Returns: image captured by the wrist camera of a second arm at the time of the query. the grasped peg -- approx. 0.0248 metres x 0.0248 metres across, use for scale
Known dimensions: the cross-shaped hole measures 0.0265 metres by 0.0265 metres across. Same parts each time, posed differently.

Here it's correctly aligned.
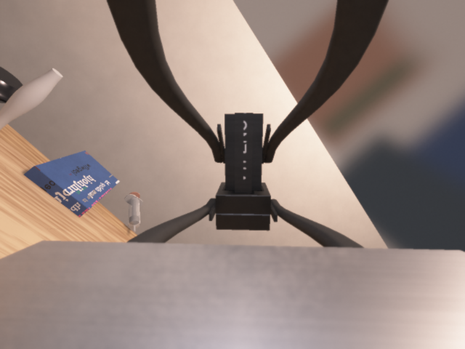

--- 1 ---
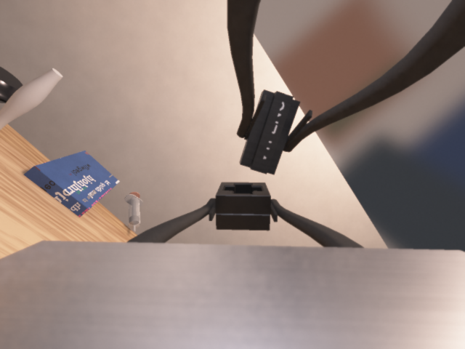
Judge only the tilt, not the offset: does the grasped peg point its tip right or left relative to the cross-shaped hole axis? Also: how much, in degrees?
17.1° left

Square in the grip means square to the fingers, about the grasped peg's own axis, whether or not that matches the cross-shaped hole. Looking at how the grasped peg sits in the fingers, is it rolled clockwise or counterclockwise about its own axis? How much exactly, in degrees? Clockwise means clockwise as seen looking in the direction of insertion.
0.0°

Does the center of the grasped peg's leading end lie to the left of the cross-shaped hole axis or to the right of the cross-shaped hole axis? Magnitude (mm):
9.1 mm right

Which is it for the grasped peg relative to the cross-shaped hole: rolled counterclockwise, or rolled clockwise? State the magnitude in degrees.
4.0° counterclockwise

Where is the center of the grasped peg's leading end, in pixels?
[256, 168]

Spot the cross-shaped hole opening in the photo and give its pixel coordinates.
[243, 187]

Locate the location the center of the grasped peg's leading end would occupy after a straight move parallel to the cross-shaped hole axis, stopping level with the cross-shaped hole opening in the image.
[255, 187]

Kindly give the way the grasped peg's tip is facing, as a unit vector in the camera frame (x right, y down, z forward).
[-0.30, 0.93, 0.20]

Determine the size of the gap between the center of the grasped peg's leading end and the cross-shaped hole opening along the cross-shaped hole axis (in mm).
13.7

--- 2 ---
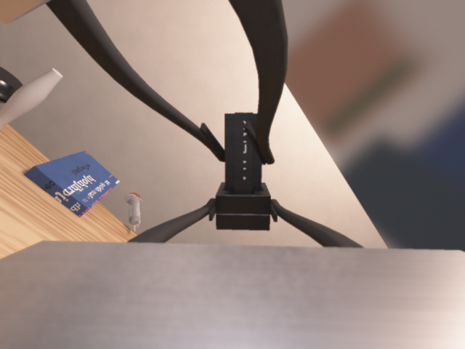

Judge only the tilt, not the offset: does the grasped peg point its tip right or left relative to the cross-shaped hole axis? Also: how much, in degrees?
0.0°

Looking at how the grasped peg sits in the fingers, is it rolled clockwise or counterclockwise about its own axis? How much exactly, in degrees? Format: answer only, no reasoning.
23.3° counterclockwise

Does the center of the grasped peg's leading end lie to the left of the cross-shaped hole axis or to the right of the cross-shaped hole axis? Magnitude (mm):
0.0 mm

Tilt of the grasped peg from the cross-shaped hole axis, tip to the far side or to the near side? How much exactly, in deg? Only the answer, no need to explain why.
0.1° to the far side

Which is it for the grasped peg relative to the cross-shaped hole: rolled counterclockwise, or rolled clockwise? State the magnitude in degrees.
0.0°

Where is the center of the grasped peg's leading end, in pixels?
[243, 188]

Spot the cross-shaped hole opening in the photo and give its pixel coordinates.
[243, 187]

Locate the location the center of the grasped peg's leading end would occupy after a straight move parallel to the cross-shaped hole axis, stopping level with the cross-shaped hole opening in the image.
[243, 188]

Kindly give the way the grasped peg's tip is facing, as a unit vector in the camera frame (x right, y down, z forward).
[0.00, 0.98, 0.20]

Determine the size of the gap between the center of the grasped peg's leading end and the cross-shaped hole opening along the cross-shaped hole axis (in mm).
0.2

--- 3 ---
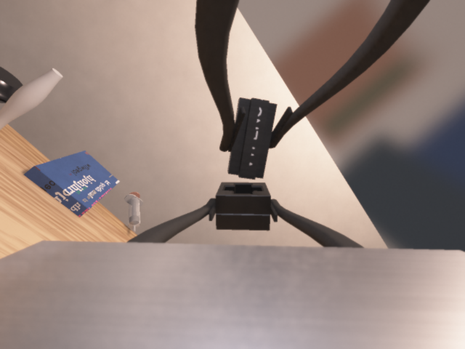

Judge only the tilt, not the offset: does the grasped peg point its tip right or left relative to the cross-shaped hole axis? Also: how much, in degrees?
8.9° left

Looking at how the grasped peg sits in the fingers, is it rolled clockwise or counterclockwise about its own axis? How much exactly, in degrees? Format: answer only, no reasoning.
12.7° clockwise

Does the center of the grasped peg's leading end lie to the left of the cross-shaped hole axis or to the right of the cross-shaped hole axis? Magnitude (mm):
1.1 mm right

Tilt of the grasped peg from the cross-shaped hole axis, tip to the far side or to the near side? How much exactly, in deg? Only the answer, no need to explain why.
0.0°

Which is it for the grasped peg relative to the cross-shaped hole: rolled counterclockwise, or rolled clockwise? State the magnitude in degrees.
6.6° counterclockwise

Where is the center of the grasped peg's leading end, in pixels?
[244, 174]

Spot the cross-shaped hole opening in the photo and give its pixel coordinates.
[243, 187]

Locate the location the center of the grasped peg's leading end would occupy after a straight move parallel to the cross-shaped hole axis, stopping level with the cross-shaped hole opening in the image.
[244, 186]

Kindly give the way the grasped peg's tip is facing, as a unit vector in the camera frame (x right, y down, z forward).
[-0.16, 0.97, 0.21]

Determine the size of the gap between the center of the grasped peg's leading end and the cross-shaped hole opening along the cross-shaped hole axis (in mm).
9.1
